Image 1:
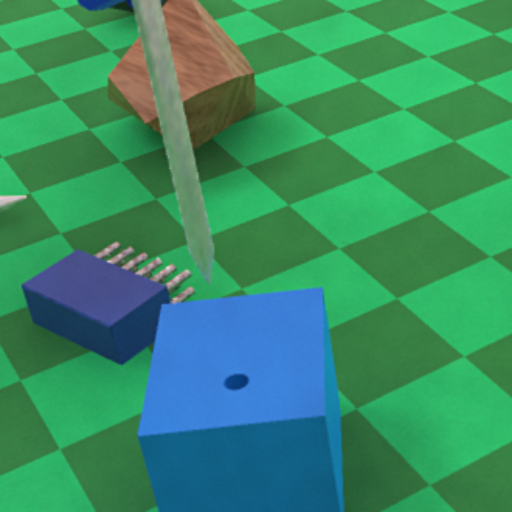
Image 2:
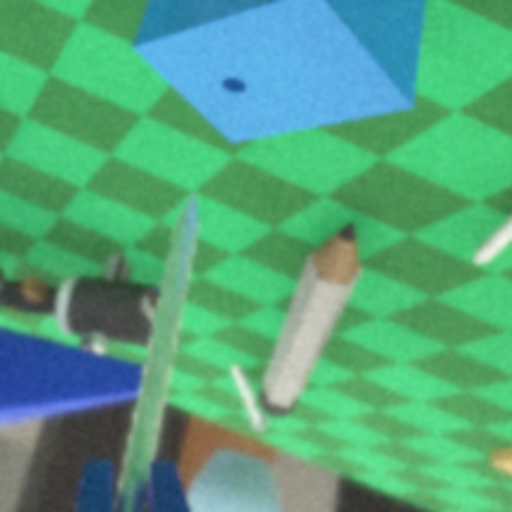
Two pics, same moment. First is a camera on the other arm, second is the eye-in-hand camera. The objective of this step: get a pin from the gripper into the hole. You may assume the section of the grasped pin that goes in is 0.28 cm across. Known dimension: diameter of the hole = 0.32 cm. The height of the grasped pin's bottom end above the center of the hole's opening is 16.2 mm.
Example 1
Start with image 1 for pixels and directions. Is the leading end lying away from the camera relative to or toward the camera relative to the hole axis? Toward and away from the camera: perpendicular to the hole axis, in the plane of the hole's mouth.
Toward
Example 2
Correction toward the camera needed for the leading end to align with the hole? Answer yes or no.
No
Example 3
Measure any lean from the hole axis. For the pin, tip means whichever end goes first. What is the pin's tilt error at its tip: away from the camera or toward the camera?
The tip is off by 6° toward the camera.
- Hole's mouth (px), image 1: (236, 381)
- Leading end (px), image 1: (209, 282)
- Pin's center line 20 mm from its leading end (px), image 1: (173, 122)
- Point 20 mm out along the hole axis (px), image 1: (208, 248)
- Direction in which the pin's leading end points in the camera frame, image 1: [0.11, 0.88, 0.46]
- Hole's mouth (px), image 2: (234, 85)
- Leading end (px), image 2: (193, 194)
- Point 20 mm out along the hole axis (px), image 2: (198, 223)
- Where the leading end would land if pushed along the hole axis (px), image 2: (223, 85)
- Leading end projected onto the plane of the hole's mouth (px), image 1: (231, 389)
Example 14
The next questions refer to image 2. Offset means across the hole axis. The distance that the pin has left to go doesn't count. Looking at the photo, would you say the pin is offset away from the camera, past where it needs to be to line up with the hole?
Yes
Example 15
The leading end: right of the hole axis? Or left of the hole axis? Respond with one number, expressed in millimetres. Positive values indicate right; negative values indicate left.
-1.4
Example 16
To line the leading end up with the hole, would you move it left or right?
Right
